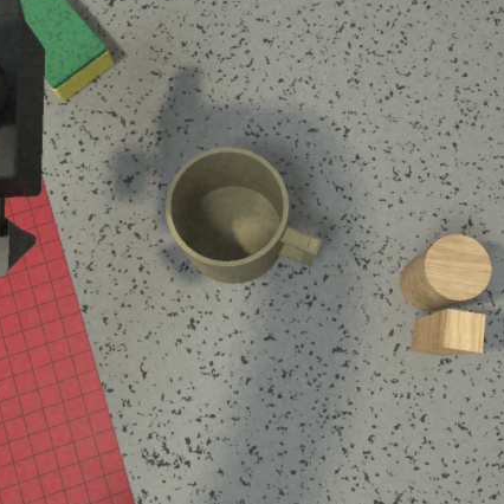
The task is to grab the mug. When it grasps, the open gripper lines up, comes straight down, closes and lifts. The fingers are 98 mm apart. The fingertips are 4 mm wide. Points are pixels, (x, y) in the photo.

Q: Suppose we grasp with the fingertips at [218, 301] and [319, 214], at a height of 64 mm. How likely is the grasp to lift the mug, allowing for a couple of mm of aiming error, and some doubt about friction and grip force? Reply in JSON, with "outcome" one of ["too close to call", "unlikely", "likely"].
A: {"outcome": "too close to call"}
